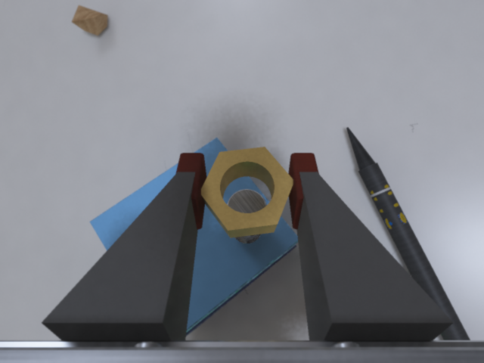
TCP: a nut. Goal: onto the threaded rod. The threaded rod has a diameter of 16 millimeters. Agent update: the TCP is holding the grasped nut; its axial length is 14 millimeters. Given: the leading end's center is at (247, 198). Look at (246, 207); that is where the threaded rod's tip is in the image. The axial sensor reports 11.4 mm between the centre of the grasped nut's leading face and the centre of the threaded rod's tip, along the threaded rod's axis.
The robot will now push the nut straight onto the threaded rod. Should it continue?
Yes. It's lined up and straight, so push it straight on.
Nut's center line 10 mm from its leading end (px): (247, 190)
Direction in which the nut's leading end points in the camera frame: [0.00, 0.34, 0.94]
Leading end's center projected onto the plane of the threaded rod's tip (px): (247, 207)
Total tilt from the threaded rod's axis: 0 degrees
